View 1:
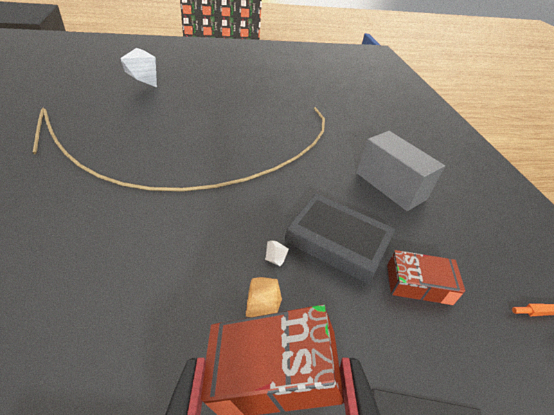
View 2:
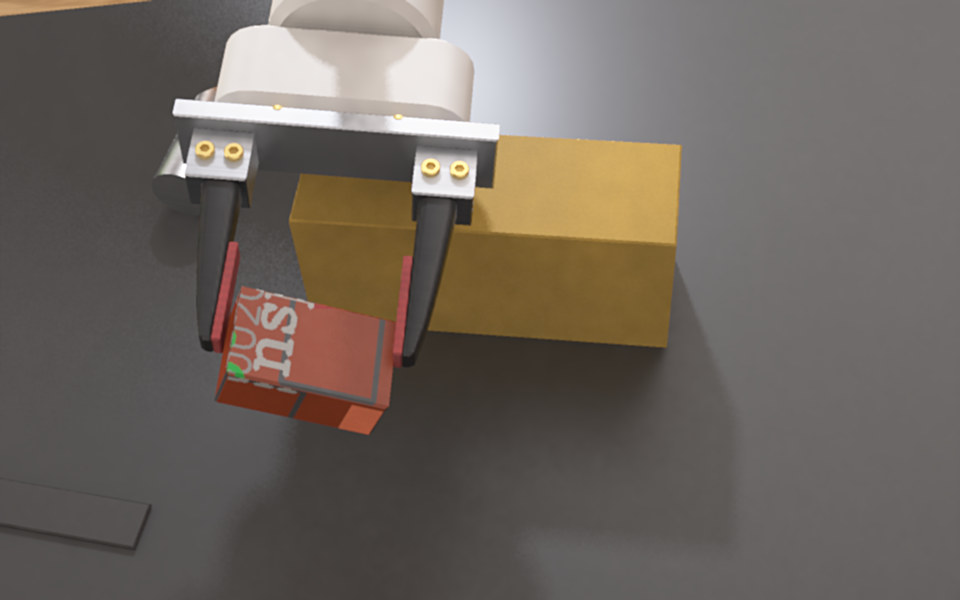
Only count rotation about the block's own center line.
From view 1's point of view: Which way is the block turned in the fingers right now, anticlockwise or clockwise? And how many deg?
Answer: 16.9° anticlockwise

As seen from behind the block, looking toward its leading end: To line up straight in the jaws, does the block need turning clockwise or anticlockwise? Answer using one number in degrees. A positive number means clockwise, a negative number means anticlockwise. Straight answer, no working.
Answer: 16.9

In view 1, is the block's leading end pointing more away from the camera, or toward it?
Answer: away
